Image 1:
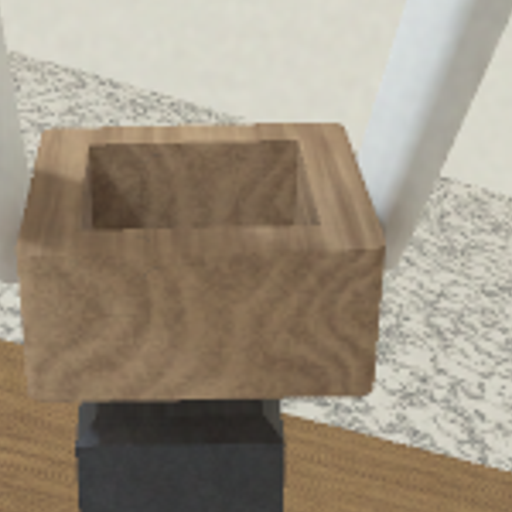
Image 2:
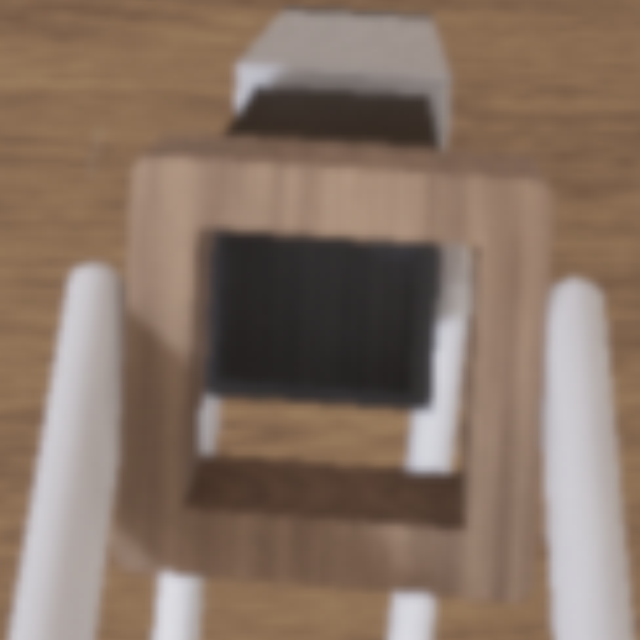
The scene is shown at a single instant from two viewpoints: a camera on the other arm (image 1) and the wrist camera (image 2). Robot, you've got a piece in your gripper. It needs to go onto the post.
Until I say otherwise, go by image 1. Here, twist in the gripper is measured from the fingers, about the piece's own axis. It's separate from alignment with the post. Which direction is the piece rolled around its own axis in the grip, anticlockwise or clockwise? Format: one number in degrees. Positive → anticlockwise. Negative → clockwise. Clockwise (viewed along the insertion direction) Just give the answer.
-2
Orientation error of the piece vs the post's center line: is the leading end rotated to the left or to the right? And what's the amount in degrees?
0°
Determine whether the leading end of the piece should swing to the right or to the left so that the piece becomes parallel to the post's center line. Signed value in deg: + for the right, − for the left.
0
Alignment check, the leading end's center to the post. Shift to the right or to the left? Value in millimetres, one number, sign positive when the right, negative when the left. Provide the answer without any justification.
-1.8
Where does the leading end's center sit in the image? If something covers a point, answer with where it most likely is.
(196, 319)
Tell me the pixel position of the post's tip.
(178, 373)
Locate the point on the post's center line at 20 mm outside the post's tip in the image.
(176, 185)
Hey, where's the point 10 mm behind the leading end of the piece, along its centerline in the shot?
(196, 223)
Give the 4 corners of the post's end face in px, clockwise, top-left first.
(102, 336), (253, 333), (263, 414), (96, 417)
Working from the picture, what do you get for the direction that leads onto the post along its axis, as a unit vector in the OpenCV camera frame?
[0.03, 0.85, 0.53]
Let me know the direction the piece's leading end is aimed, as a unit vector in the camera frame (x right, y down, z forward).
[0.03, 0.85, 0.53]
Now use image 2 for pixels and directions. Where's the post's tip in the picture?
(318, 290)
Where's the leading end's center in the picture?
(336, 333)
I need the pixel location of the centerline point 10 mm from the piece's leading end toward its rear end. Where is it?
(332, 364)
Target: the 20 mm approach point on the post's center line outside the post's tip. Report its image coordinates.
(308, 347)
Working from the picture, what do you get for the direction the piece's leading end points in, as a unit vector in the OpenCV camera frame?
[0.09, -0.02, 1.00]
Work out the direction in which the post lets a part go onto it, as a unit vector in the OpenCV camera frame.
[0.09, -0.02, 1.00]
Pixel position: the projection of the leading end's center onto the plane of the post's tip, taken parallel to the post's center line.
(338, 314)
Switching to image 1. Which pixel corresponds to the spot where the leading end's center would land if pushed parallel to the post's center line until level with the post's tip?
(196, 382)
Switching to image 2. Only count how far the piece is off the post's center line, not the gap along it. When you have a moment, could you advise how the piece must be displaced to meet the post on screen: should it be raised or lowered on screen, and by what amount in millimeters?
Raised, 1.9 mm
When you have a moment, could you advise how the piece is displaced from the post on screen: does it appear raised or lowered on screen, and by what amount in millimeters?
Lowered, 1.9 mm
